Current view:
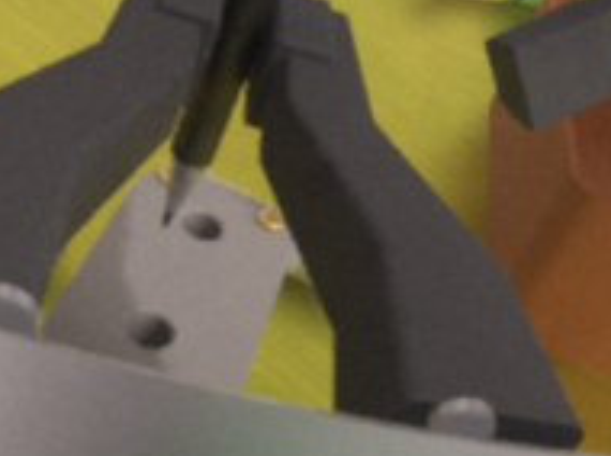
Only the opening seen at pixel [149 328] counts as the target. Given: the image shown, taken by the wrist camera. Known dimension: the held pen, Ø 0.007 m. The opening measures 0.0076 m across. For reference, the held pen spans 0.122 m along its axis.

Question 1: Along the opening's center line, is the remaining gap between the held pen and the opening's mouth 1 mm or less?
No

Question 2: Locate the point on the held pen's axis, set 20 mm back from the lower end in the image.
x=199, y=132

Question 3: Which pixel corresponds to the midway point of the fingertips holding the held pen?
x=237, y=17

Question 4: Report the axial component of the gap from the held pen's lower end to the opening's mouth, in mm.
7

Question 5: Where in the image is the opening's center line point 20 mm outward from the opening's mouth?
x=185, y=235

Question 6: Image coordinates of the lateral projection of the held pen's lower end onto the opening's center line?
x=161, y=297

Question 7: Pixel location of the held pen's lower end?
x=164, y=226

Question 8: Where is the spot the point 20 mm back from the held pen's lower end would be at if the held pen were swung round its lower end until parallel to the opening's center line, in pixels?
x=200, y=129

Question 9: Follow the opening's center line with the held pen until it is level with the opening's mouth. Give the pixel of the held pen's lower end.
x=152, y=257

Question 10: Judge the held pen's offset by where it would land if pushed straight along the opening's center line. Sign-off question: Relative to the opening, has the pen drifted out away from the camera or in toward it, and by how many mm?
Out away from the camera, 16 mm
